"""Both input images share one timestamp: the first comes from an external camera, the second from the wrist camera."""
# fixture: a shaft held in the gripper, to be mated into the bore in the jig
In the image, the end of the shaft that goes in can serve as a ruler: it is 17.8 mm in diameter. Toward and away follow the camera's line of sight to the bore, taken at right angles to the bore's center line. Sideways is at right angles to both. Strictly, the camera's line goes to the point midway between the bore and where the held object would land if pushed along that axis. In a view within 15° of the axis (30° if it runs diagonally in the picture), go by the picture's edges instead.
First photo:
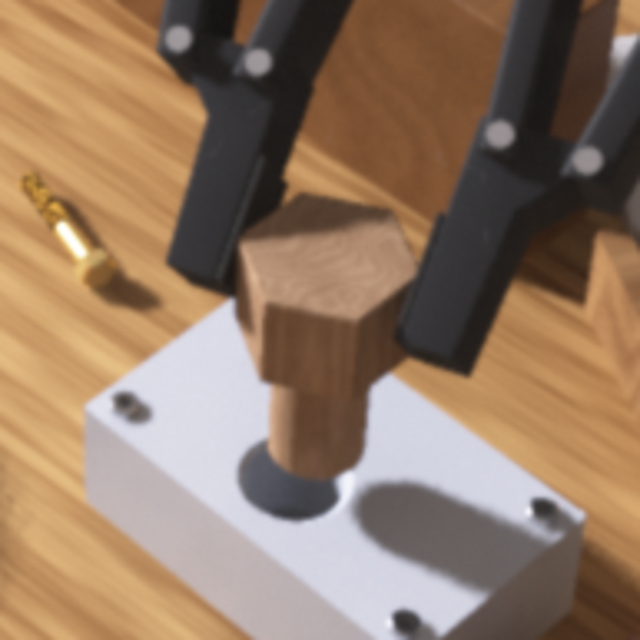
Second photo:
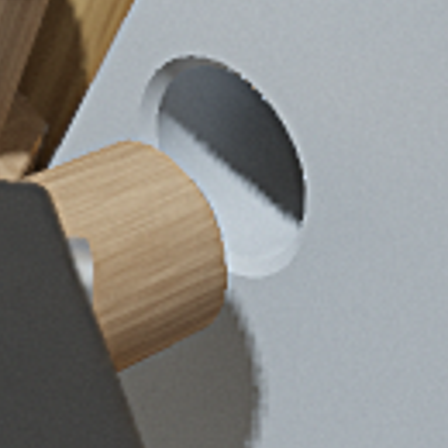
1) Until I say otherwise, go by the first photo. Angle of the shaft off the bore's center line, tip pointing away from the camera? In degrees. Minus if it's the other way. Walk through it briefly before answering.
Tip at [316, 448]
50 mm back along its center line: [328, 263]
If it were straight, that would be at [328, 263]
The difference has a component of 0.0 px toward the camera
At about 4.23 px/mm, that's 0.0 / 4.23 = 0.0 mm
Its back end leans asin(0.0 / 50) = 0° that way
=> 0
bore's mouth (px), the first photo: [294, 477]
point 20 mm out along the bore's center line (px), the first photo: [298, 407]
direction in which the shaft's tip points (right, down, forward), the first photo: [0.09, 0.72, 0.69]
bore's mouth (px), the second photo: [218, 164]
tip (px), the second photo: [167, 229]
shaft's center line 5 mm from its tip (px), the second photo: [129, 246]
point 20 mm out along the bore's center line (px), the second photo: [68, 228]
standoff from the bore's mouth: 8.4 mm
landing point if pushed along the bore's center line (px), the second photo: [227, 202]
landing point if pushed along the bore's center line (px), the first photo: [314, 477]
